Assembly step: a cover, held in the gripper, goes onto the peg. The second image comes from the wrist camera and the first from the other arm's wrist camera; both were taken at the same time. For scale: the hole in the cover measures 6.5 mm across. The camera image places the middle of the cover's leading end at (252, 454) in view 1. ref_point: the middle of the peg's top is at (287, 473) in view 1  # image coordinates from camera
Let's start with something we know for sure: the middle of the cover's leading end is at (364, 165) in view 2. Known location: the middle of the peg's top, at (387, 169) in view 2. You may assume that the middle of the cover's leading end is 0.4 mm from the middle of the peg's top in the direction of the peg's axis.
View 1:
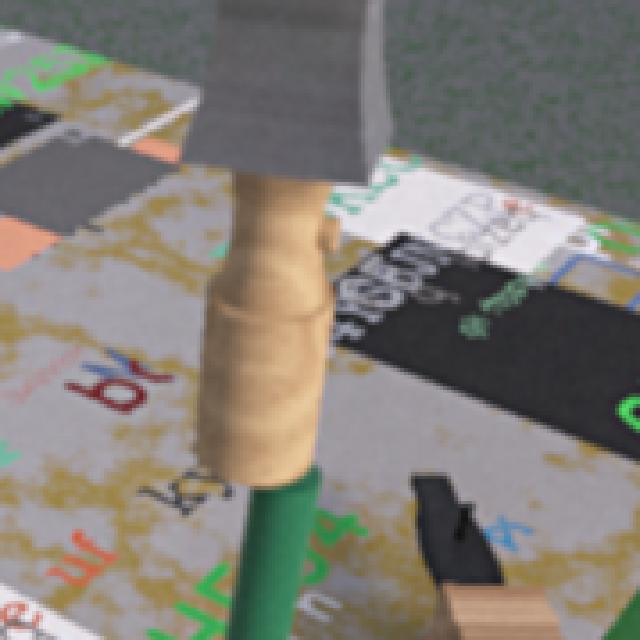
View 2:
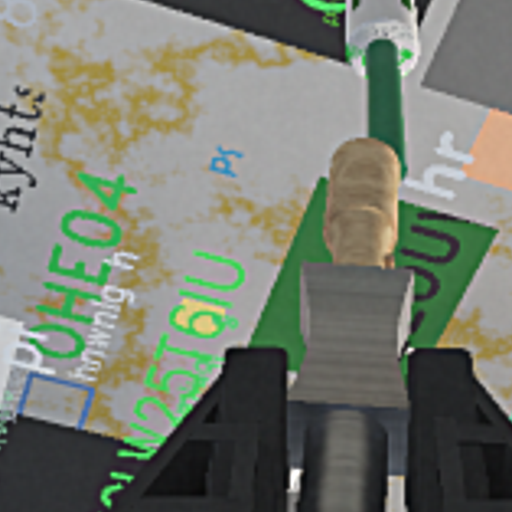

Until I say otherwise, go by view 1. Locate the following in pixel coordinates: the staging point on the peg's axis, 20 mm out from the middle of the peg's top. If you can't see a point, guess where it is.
(324, 278)

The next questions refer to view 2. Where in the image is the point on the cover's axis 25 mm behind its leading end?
(357, 272)

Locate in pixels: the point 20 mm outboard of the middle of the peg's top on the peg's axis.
(390, 253)

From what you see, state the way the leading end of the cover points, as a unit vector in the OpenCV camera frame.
[0.06, -0.51, 0.86]

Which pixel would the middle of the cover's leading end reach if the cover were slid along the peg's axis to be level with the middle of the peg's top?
(364, 163)

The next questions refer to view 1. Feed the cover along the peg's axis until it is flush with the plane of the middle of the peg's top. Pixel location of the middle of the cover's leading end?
(251, 457)

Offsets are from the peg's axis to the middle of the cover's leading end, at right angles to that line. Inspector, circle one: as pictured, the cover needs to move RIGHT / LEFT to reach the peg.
Right

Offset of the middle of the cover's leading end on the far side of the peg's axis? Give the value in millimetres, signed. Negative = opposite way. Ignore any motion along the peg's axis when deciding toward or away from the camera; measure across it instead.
1.5

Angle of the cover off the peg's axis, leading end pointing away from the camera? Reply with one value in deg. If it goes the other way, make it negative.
0

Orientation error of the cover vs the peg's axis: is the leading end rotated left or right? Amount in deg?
3 degrees right

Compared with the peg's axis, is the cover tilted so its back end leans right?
No

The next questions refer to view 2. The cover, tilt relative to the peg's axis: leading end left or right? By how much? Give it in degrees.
3 degrees right
